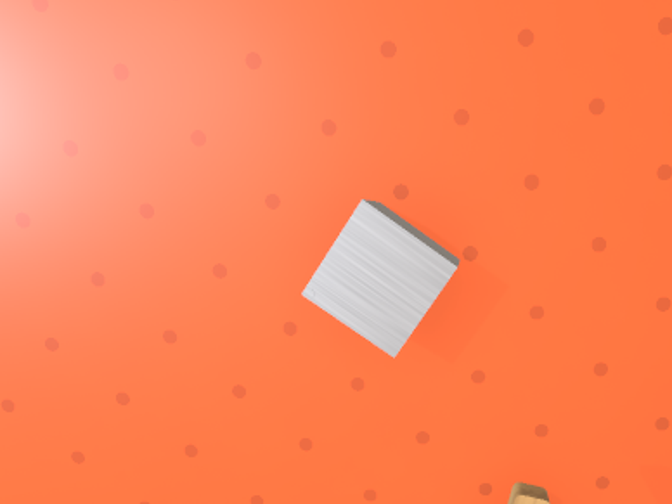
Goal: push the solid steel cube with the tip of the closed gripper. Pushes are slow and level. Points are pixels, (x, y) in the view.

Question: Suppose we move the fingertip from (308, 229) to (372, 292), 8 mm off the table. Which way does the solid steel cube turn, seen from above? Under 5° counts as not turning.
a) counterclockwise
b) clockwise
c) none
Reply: a
